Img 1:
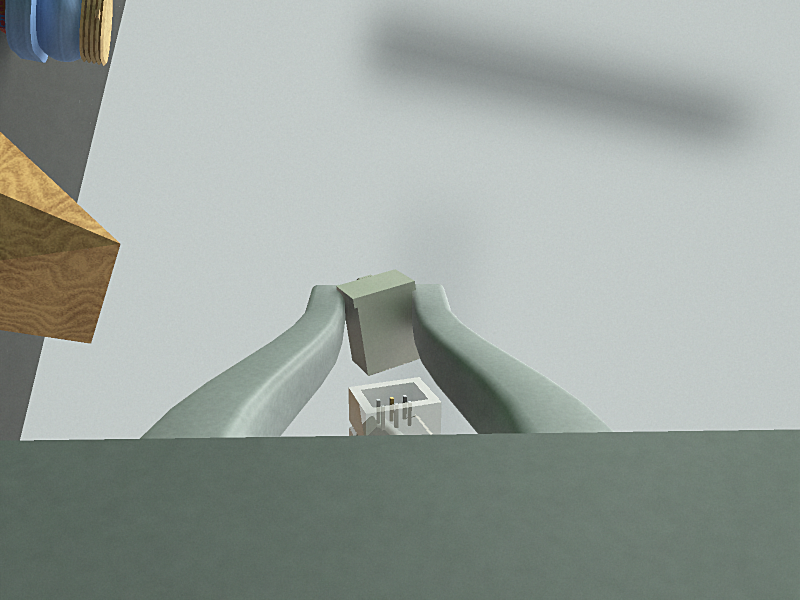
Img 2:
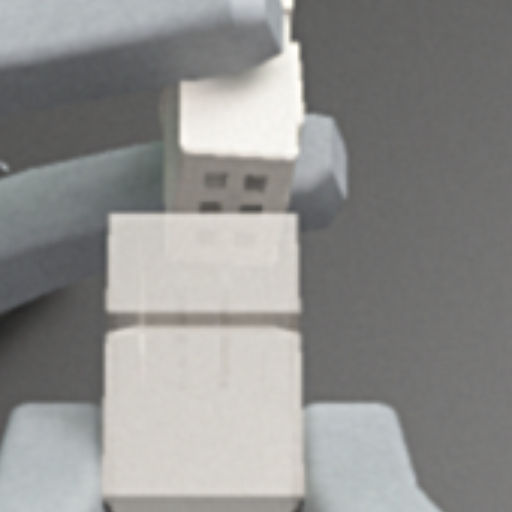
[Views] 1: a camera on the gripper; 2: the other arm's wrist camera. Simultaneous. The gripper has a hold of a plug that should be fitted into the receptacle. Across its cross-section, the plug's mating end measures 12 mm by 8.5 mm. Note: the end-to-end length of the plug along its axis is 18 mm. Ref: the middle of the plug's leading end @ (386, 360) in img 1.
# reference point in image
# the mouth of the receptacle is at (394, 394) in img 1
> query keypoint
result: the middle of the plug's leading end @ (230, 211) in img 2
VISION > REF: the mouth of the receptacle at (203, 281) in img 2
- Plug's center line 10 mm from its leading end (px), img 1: (379, 317)
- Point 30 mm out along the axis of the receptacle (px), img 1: (395, 257)
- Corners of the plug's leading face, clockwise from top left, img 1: (352, 361), (402, 345), (420, 359), (368, 377)
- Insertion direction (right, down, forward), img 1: [-0.01, 0.95, 0.31]
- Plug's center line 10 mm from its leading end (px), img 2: (226, 118)
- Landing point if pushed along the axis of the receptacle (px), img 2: (230, 290)
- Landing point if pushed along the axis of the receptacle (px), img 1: (385, 391)
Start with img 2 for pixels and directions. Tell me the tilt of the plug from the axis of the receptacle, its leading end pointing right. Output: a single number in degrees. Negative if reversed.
1
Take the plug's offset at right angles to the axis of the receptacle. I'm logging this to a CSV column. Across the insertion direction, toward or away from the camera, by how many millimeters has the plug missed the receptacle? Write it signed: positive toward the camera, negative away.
-1
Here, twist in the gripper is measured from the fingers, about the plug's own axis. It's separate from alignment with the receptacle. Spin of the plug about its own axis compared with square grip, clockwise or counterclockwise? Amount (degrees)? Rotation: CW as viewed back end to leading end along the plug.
24° counterclockwise
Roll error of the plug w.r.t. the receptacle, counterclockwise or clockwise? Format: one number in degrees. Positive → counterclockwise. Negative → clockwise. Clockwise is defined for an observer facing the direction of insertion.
6
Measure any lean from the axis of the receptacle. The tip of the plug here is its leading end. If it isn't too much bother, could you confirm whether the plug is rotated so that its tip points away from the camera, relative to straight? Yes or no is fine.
No
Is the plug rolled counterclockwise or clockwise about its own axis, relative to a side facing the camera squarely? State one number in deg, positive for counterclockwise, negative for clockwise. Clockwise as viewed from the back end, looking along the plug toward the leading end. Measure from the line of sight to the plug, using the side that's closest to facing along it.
9
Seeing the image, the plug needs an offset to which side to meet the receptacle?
The left
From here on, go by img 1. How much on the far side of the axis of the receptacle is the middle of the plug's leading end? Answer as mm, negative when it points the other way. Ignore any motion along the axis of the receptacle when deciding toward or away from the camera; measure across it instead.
2
